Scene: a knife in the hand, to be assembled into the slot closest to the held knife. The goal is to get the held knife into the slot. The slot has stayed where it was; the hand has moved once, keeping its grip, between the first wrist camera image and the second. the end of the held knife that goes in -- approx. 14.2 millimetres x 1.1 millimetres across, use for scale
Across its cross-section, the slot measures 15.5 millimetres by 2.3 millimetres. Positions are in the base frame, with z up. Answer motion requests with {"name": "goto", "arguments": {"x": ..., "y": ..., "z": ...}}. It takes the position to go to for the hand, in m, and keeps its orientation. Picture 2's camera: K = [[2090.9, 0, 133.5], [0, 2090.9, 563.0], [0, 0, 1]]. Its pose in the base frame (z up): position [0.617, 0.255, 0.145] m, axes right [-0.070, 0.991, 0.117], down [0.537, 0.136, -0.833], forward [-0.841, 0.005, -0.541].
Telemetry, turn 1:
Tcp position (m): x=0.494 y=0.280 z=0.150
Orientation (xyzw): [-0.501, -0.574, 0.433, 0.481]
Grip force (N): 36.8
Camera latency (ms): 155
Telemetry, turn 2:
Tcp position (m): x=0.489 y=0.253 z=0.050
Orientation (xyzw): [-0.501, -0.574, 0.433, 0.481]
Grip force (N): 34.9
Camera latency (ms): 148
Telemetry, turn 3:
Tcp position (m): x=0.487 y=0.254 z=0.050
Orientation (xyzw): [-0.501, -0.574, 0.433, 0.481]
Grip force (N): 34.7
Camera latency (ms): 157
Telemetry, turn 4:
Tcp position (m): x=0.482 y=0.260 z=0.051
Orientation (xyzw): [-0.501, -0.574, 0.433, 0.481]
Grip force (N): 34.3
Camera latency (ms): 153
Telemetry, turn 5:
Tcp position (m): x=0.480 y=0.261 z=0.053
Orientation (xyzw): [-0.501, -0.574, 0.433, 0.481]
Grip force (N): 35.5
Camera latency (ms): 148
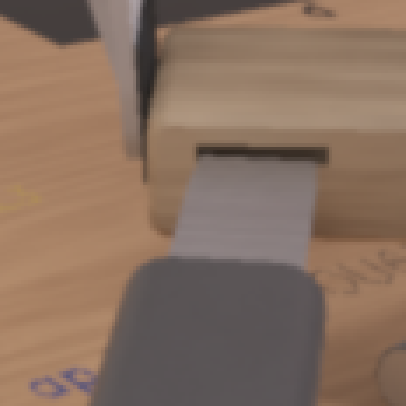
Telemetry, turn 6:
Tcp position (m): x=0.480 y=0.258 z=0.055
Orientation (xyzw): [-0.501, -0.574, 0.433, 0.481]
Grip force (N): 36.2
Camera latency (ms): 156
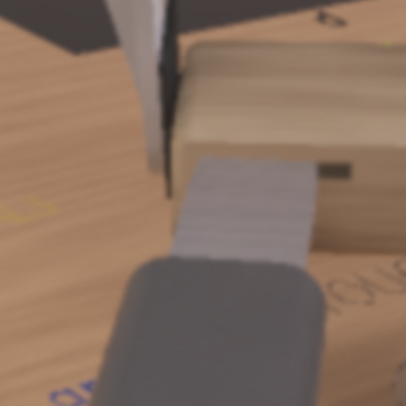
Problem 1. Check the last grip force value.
36.2 N
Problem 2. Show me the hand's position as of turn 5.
x=0.480 y=0.261 z=0.053
